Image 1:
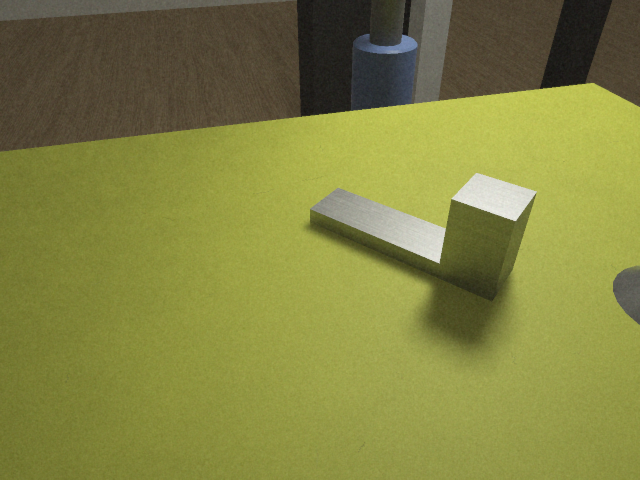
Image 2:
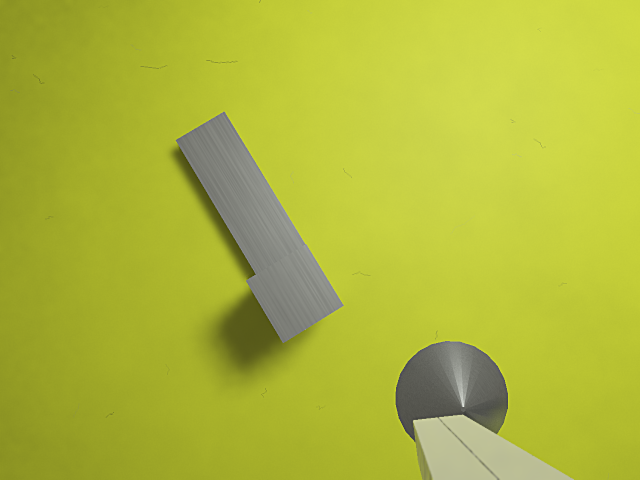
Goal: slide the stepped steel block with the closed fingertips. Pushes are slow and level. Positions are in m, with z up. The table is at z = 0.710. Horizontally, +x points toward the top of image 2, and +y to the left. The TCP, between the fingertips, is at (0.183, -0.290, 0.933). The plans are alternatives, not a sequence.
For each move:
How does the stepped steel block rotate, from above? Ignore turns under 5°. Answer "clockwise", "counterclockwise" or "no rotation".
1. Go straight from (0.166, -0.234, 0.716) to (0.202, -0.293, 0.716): counterclockwise
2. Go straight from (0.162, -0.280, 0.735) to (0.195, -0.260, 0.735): no rotation
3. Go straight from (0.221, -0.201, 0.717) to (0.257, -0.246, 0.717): clockwise
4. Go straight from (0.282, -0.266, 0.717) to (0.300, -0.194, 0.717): counterclockwise
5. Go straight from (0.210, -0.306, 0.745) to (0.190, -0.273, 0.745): clockwise
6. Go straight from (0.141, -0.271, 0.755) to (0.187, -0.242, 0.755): clockwise
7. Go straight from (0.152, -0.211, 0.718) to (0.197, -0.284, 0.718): counterclockwise
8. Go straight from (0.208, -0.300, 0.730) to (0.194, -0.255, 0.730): clockwise
